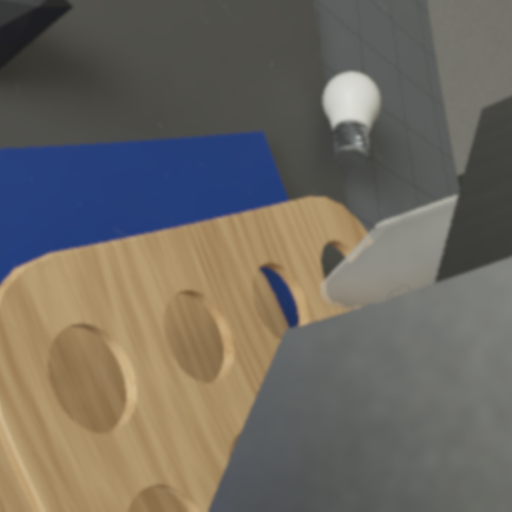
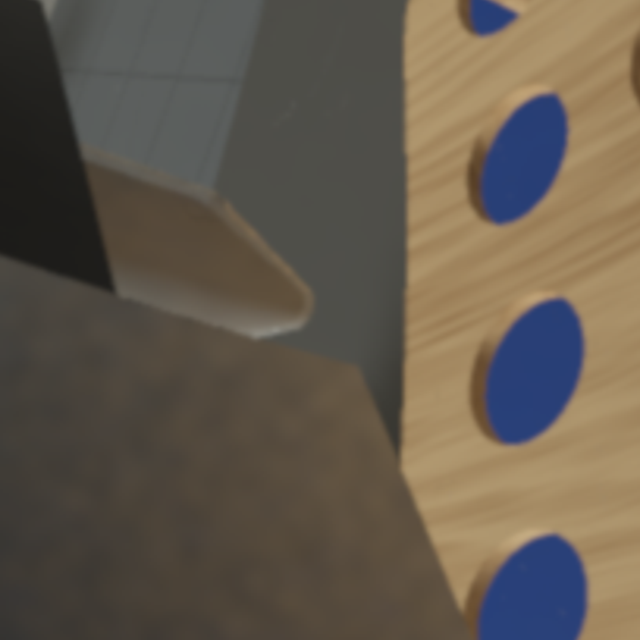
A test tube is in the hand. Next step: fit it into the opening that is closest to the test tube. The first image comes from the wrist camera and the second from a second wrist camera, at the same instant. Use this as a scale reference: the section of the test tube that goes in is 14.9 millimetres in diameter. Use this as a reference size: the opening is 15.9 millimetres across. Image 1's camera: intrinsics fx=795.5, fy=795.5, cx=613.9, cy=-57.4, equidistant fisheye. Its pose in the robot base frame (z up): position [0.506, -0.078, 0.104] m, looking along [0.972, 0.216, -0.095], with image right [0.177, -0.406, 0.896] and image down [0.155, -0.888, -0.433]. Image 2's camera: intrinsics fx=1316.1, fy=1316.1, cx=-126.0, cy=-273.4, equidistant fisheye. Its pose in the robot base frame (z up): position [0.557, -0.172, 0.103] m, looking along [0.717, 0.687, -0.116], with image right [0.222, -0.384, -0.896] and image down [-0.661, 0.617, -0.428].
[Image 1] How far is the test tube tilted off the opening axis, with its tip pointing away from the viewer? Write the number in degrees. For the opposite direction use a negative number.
3

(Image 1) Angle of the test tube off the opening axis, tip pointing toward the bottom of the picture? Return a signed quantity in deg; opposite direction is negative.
-2

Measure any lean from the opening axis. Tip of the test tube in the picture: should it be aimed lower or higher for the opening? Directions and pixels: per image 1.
lower

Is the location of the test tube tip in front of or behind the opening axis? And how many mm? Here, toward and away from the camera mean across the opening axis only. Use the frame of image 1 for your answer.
1 mm in front
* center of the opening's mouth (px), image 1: (199, 336)
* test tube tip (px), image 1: (328, 293)
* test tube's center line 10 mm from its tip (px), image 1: (382, 277)
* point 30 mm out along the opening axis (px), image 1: (338, 292)
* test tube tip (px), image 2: (299, 307)
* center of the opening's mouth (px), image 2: (525, 368)
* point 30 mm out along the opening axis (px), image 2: (292, 296)
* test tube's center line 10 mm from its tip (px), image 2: (209, 281)
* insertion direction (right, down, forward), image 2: [0.90, 0.43, 0.12]
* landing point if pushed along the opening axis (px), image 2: (522, 375)
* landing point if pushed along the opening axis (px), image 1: (196, 335)

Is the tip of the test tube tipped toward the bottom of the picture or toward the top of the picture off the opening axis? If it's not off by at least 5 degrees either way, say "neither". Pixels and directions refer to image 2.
neither

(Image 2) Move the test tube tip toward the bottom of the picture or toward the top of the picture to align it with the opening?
up
